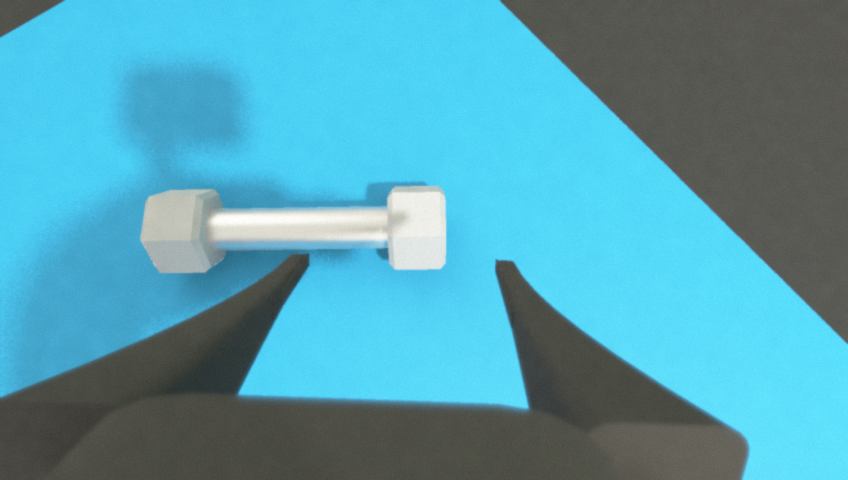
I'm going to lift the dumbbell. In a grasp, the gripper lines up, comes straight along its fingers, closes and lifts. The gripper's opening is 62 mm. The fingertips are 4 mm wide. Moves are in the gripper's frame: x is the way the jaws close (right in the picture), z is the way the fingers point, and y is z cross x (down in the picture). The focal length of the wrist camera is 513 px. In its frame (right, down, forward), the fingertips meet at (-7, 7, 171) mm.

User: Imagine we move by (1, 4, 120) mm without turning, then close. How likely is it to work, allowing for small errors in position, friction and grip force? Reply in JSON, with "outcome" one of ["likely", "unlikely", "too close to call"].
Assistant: {"outcome": "too close to call"}
